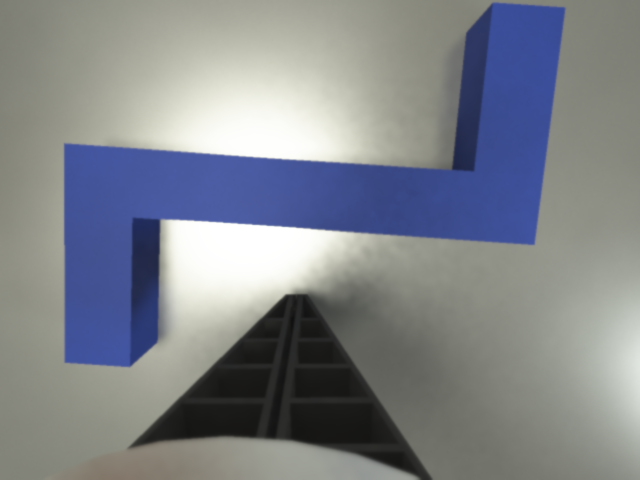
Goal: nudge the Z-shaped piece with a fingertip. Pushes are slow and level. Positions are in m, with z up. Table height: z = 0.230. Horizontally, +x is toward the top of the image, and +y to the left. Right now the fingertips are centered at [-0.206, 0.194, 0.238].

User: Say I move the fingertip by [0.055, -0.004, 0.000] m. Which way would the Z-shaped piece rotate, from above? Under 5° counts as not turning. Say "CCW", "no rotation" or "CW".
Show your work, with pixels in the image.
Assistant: The push goes from [296, 306] to [307, 156].
In the image, it goes mostly up.
The center of mass is at [303, 194].
The push's line passes through the center of mass.
Pushing up, through the center of mass, slides it with almost no turn.
Answer: no rotation

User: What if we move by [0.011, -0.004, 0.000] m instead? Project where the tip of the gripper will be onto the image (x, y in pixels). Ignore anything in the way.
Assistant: [307, 276]
